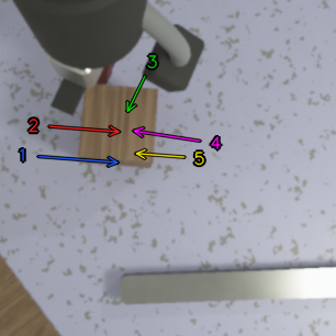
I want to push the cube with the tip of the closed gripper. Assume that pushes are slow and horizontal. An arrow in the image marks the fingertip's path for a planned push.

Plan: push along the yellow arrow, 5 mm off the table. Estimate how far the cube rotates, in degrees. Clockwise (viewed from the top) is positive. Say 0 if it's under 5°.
24
